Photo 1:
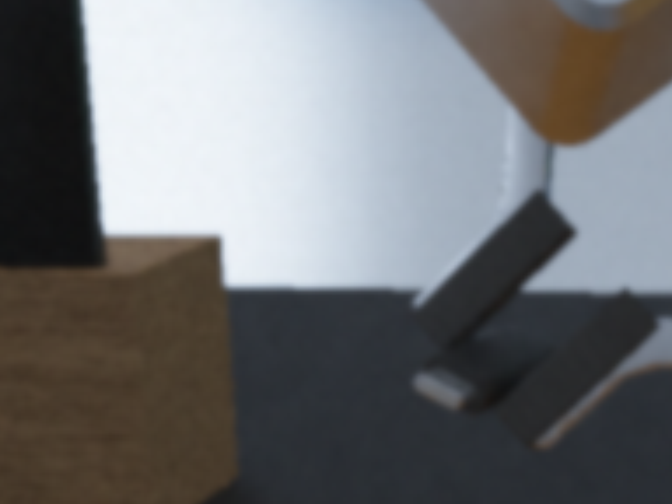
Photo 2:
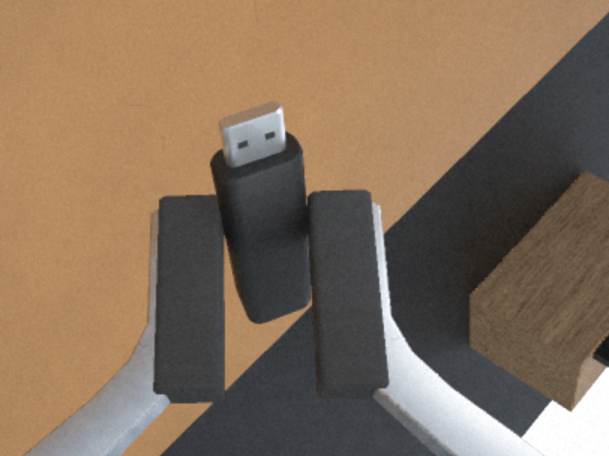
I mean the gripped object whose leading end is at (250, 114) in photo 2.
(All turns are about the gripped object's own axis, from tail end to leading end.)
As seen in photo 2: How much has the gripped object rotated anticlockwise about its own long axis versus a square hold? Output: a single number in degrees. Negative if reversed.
20
